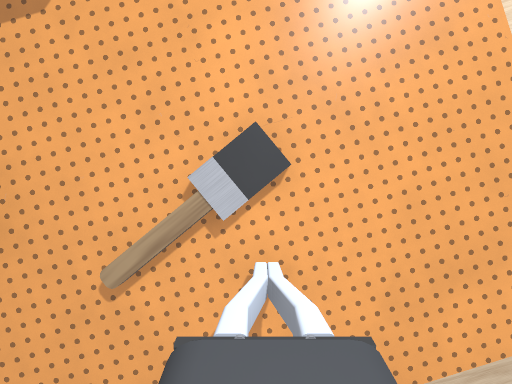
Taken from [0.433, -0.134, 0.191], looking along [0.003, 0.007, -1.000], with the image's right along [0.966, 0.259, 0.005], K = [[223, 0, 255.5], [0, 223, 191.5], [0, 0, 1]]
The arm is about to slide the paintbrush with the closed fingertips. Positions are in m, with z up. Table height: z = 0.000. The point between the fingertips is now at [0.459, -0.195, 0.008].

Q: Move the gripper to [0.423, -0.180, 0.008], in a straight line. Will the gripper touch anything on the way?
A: No.

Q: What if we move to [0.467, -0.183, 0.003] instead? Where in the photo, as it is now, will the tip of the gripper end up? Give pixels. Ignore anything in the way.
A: [279, 260]

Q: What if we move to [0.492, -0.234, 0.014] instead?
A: [294, 333]
